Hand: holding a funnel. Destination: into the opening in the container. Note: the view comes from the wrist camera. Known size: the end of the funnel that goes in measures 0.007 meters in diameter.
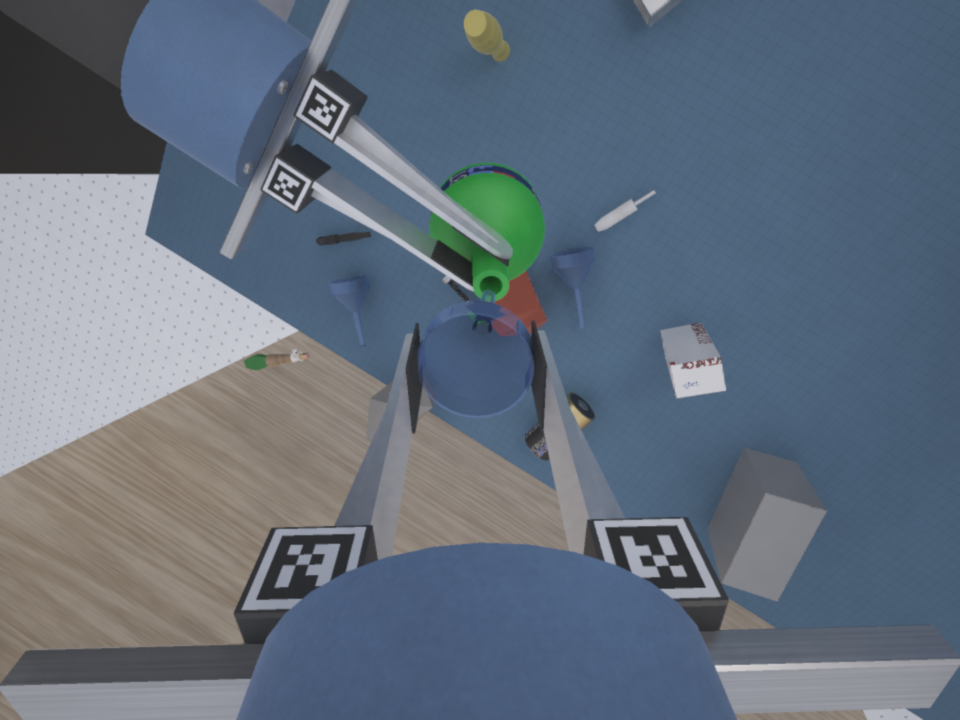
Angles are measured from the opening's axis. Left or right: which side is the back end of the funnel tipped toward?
Left

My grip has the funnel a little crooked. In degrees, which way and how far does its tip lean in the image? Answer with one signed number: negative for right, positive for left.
-4.8°

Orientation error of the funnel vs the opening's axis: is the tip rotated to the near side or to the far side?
Far side

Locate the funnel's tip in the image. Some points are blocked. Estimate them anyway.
(488, 296)

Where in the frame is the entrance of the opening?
(491, 286)

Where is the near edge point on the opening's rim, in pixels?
(490, 275)

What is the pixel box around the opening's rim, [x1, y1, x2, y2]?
[479, 275, 502, 295]

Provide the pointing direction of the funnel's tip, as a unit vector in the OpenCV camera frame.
[0.08, -0.44, 0.90]

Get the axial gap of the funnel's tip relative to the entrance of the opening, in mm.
7.4 mm

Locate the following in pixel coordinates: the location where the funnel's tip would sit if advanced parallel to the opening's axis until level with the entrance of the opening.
(487, 286)

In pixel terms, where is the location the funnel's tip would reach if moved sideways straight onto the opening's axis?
(491, 295)

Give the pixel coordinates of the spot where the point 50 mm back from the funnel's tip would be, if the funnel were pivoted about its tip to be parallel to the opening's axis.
(493, 374)

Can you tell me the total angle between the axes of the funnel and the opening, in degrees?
13.8°
